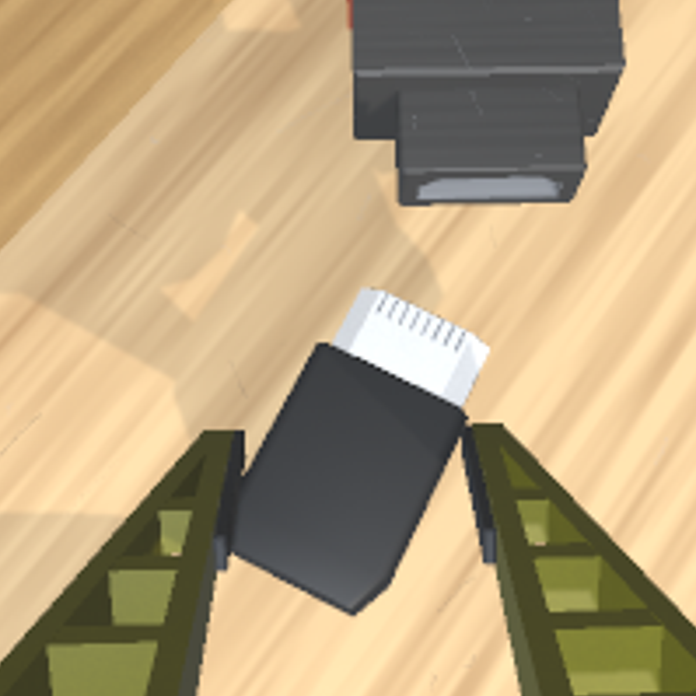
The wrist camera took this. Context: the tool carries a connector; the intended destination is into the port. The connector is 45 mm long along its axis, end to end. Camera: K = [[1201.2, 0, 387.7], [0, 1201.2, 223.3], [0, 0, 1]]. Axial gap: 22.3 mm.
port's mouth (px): (489, 188)
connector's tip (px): (425, 318)
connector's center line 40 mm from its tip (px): (308, 548)
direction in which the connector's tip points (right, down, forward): [0.44, -0.81, 0.39]
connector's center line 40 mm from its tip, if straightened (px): (436, 579)
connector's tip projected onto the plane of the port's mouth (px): (419, 189)

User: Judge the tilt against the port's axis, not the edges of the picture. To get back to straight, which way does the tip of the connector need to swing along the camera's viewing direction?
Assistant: Toward the camera

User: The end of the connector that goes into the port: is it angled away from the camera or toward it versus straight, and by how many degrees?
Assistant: Away from the camera, 7°
